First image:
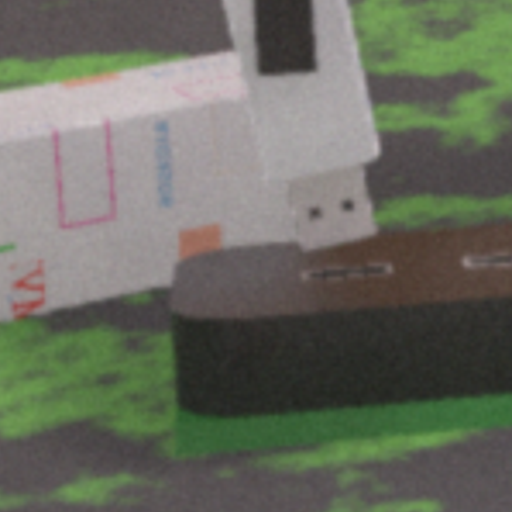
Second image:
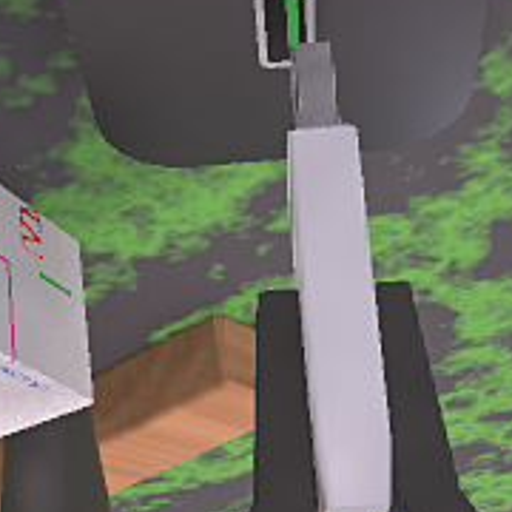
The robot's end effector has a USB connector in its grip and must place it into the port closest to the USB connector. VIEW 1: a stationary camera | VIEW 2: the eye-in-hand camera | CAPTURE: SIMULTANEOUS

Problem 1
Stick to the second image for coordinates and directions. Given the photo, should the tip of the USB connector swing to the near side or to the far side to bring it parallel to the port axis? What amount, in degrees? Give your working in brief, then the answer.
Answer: If it were straight, the USB connector would be seen about 51° from end-on
It's seen about 60° from end-on
Its tail end leans 60 - 51 = 9° to the far side, so its tip points to the near side
Final answer: 9° to the far side
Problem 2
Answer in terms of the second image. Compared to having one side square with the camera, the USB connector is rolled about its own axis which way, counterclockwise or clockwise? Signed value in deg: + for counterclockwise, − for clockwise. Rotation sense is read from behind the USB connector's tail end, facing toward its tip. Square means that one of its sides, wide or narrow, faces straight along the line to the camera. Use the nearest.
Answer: -4
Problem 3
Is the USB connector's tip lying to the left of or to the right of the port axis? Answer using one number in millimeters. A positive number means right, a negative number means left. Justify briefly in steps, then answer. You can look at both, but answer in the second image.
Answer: Tip at (310,68), port at (285,27)
Gap along the axis ≈ 5.6 mm
Pushed straight in, it lands at (306,31)
Its miss has a component of 20.4 px right
Scale that way ≈ 8.37 px/mm
Offset = 20.4 / 8.37 = 2.4 mm
Final answer: 2.4
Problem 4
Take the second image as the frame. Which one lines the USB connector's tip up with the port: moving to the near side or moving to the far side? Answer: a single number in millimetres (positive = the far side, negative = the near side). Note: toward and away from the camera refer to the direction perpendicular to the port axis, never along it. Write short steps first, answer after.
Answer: The second image: tip at (310,68), port at (285,27)
The first image: tip at (339,241), port at (347,272)
Let g be the gap along the axis, d the offset away from the second image's camera, and s the offset to the right in the second image
s ≈ 2.4 mm
In the second image it looks 5.0 mm out along the axis: 0.76 g + 0.65 d - 0.01 s = 5.0
In the first image it looks -0.9 mm across the axis (right is positive): -1.0 d + 0.06 s = -0.9
Solving: g = 5.7 mm, d = 1.0 mm
Final answer: -1.0
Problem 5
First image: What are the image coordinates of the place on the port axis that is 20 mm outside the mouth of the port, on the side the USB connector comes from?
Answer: (339,147)
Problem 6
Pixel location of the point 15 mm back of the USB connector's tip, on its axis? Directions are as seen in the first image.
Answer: (318,149)
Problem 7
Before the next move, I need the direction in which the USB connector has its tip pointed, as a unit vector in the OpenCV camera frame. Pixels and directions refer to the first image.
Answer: [0.21, 0.97, 0.08]
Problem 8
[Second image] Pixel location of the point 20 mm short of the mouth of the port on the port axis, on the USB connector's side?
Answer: (299,166)
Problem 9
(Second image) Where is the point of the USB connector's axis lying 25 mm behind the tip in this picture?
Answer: (330,266)
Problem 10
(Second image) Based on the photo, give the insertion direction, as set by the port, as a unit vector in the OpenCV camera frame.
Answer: [-0.05, -0.86, 0.50]
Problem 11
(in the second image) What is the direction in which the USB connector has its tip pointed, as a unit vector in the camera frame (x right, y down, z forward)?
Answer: [-0.06, -0.93, 0.36]
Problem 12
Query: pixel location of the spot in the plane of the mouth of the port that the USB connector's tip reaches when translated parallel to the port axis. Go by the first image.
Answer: (341,276)
